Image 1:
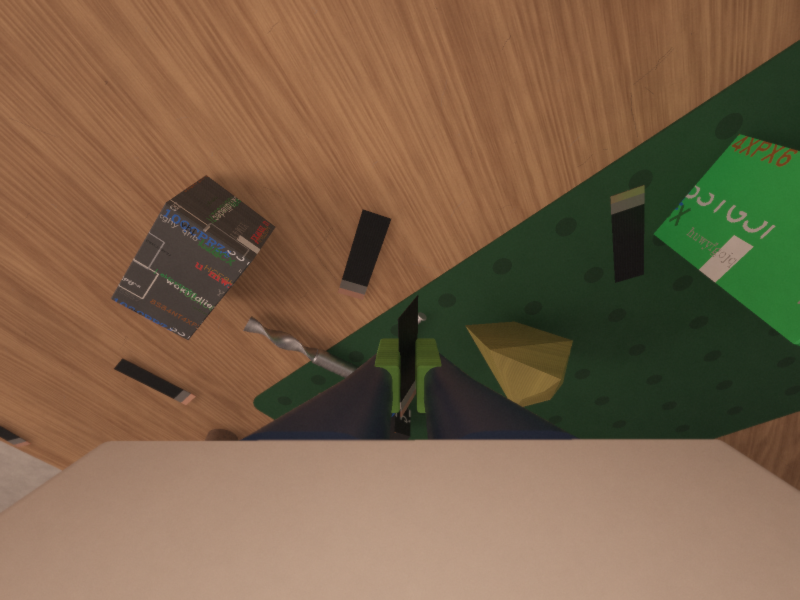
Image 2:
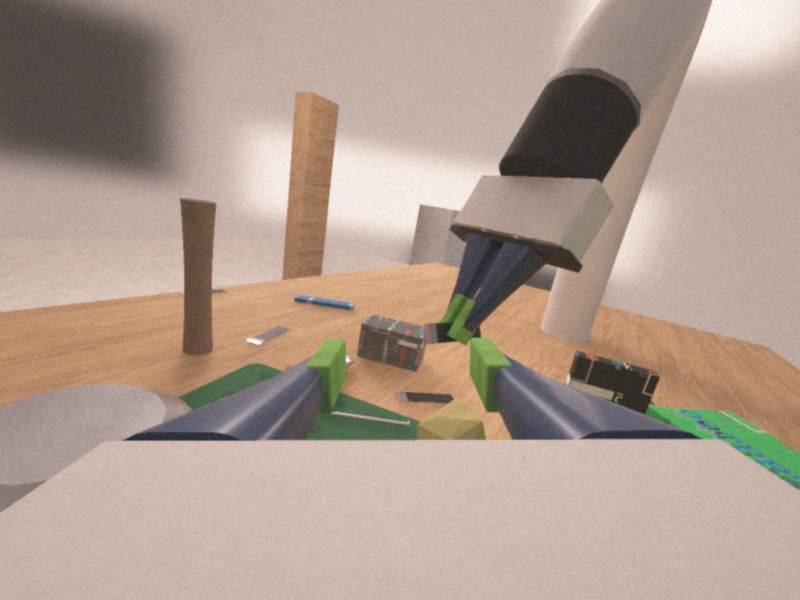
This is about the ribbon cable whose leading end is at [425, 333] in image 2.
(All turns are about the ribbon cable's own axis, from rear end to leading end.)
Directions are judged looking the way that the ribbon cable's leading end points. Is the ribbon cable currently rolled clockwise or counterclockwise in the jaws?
clockwise
